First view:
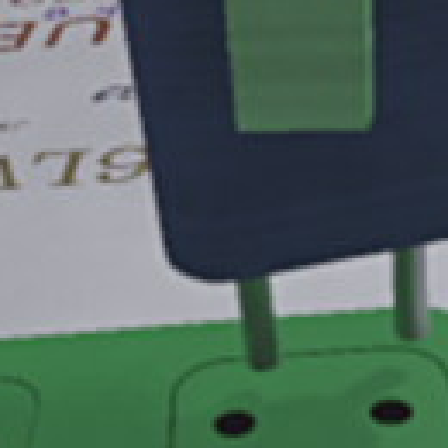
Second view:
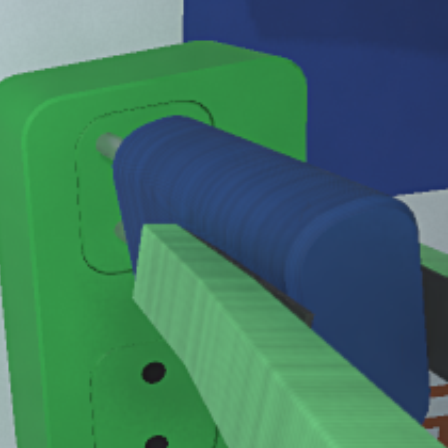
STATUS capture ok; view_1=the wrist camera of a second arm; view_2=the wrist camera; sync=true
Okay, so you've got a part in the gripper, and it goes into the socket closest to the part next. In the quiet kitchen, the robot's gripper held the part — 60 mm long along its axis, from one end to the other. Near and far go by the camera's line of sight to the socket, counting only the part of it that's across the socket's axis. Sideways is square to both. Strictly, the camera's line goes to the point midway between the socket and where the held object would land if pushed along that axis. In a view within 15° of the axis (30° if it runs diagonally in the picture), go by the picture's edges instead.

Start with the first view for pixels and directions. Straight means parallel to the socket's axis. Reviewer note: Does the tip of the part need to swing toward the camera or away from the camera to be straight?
The tip needs to swing 3° toward the camera.

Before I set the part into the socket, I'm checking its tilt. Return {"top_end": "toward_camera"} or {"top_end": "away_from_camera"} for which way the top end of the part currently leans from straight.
{"top_end": "toward_camera"}

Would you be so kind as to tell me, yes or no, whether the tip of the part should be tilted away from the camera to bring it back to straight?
No

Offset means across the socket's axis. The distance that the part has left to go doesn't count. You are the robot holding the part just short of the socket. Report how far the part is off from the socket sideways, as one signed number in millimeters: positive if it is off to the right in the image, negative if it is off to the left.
+3.6 mm

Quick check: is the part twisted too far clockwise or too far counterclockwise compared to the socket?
counterclockwise

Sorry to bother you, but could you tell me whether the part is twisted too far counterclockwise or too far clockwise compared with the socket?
Counterclockwise

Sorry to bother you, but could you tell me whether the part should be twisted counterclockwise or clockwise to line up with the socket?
Clockwise

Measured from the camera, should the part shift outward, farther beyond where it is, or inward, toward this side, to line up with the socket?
Inward

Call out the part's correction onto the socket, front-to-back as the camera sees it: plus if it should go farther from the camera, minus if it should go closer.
-8.5 mm

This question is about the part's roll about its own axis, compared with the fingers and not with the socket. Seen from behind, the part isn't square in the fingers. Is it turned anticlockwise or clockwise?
anticlockwise
